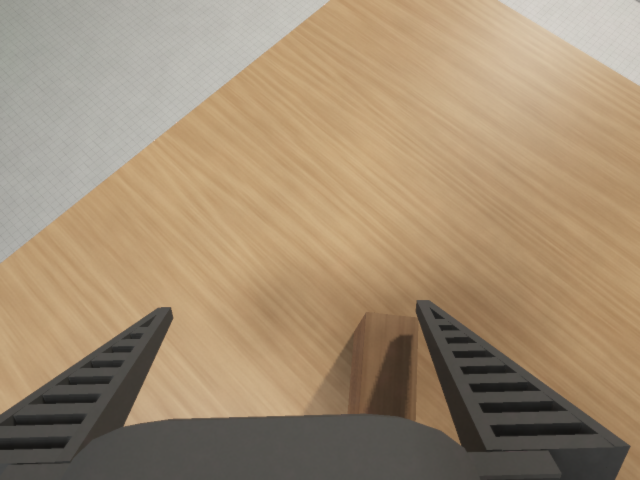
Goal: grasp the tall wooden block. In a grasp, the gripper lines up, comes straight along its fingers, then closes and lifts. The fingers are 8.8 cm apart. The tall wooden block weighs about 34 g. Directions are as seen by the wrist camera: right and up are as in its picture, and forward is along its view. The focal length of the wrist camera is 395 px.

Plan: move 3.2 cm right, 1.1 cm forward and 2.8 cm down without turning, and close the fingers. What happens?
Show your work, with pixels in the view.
Open fingertips: [264, 380] and [490, 374]
Their height above the table: 4.9 cm
Way in: clear.
The fingers overlap it by 2.2 cm from their tips.
Width at the pads: 2.2 cm
Once gripped, the pads press on it head-on.
Weight: about 34 g
Center of mass: [377, 379]
The pads can hold that.
Answer: It's held firmly, and lifts cleanly.

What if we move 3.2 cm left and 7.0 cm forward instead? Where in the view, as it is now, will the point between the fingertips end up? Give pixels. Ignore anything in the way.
[242, 286]

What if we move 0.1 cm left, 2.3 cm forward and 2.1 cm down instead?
[295, 349]

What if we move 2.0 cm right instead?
[348, 309]

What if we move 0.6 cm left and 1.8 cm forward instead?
[281, 301]

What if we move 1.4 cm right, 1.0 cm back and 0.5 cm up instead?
[334, 298]

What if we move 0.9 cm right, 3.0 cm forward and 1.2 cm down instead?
[320, 323]

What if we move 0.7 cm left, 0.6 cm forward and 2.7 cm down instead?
[276, 377]

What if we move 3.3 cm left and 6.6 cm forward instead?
[239, 287]
